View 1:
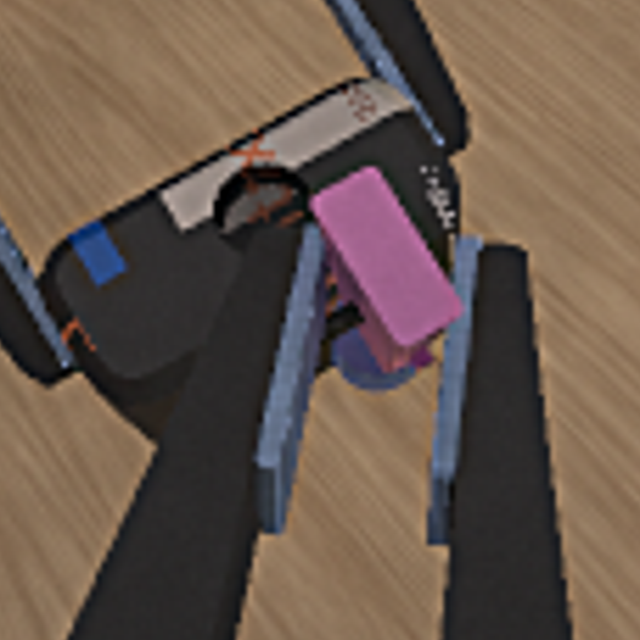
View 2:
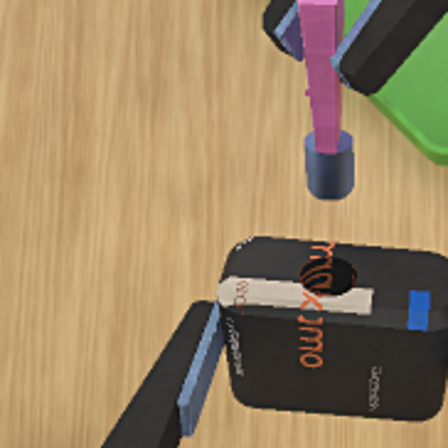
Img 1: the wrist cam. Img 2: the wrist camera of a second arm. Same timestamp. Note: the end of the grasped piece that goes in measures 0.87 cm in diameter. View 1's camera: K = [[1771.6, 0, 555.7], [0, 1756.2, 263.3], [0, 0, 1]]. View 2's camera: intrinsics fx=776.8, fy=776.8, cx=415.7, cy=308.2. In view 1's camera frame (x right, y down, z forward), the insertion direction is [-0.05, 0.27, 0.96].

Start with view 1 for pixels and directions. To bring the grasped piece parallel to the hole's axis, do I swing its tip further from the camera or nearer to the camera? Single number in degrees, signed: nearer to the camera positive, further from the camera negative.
3
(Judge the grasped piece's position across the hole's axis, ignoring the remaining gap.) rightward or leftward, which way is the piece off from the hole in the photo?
rightward
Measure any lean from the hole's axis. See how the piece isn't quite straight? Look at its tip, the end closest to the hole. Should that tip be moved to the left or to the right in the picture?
Right
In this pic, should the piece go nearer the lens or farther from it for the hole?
Farther
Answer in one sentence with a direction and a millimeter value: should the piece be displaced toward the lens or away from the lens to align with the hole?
It should be displaced 17.7 mm away from the lens.
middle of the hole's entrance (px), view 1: (263, 210)
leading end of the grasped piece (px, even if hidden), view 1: (377, 348)
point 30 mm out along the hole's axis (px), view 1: (223, 102)
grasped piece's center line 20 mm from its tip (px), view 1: (382, 303)
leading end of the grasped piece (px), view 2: (330, 189)
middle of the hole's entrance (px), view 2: (328, 276)
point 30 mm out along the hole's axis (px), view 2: (328, 126)
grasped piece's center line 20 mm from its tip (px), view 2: (326, 88)
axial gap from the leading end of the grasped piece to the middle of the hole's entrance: 3.9 mm
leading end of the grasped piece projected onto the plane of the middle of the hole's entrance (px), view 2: (330, 205)
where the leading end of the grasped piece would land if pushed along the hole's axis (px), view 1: (379, 357)
